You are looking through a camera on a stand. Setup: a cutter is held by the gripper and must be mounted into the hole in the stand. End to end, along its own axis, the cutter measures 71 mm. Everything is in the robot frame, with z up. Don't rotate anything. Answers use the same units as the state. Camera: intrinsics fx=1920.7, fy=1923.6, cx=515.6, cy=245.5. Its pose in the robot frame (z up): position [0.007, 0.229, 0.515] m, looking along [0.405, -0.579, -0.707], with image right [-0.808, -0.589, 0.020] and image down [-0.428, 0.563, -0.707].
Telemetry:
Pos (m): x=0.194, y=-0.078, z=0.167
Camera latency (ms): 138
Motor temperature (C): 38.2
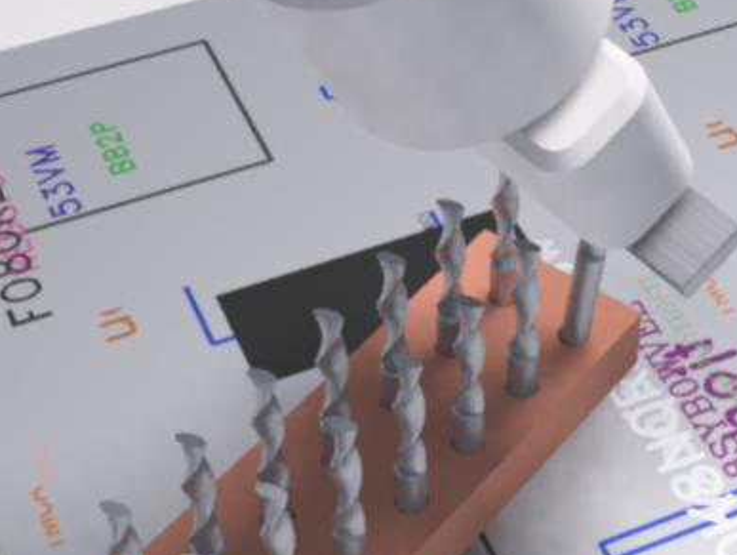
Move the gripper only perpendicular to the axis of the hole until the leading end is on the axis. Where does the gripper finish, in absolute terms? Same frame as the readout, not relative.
x=0.196, y=-0.080, z=0.167
